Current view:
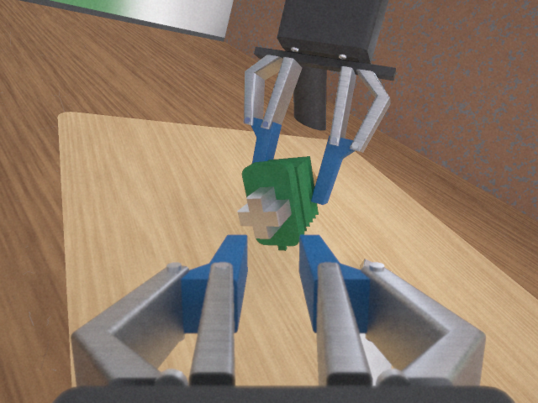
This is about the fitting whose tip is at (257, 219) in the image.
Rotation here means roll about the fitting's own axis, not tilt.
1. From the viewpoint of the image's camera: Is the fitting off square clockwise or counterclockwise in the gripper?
Counterclockwise
